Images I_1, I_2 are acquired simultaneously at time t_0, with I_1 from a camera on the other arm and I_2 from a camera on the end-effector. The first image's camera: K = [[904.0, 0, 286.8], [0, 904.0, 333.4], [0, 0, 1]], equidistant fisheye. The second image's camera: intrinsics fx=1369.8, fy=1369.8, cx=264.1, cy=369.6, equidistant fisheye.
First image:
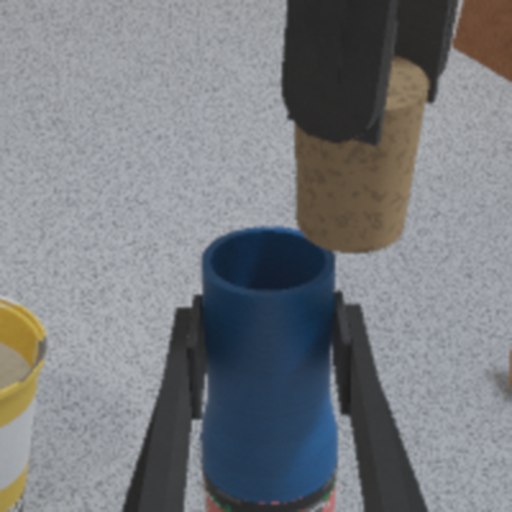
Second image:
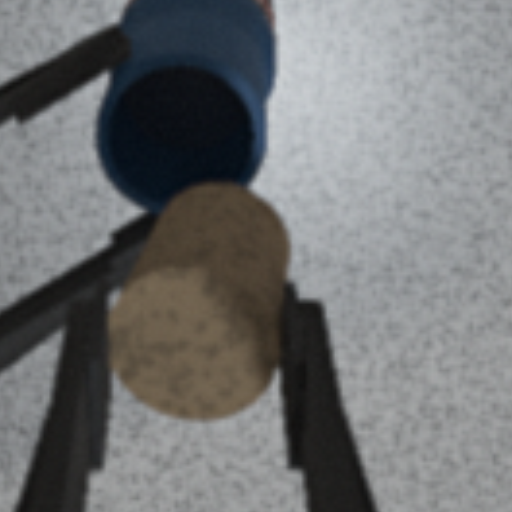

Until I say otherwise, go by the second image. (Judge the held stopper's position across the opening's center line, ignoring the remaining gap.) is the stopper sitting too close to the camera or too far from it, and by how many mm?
too far from the camera, 10.8 mm
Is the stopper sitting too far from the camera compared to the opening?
Yes
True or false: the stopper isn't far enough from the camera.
False
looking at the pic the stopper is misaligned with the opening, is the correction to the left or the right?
to the left
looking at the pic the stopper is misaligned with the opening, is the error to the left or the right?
to the right
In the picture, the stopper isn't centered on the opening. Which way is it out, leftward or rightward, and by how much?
Rightward, 6.2 mm
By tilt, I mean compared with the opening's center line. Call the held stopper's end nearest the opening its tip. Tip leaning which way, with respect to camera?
Toward the camera.
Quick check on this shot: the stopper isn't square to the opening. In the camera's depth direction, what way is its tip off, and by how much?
Toward the camera, 5°
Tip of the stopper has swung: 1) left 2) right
2
